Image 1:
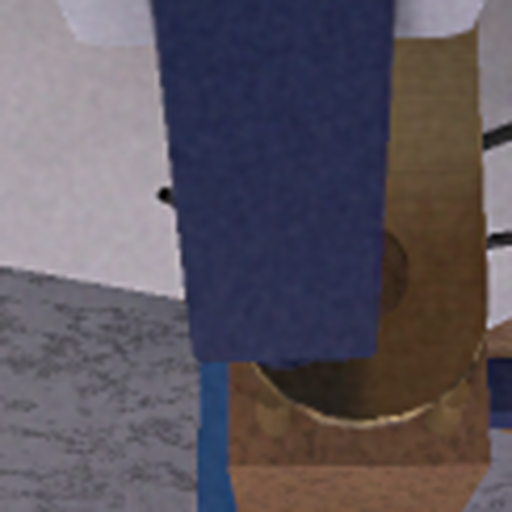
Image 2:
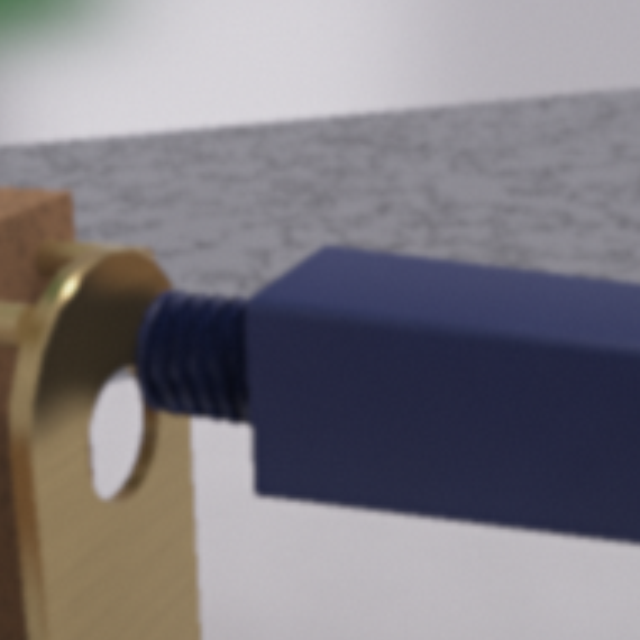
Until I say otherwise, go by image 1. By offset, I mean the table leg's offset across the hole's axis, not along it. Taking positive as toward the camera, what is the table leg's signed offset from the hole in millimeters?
+8 mm

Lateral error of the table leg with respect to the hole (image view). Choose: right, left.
Left

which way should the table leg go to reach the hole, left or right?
right

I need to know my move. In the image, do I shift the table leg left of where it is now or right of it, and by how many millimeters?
Right of it, 10 mm
